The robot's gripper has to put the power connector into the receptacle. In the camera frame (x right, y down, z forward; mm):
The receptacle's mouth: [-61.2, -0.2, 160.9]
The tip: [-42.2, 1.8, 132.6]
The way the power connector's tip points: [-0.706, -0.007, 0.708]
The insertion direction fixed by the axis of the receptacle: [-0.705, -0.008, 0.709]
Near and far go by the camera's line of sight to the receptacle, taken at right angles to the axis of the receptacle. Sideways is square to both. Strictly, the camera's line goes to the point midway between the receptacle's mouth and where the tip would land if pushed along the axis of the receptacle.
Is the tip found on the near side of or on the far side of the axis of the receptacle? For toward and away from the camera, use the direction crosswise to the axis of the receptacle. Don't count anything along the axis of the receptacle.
near side
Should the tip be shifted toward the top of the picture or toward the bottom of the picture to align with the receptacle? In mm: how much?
up, 2 mm
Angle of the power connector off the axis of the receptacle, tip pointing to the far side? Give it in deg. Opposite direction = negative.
0
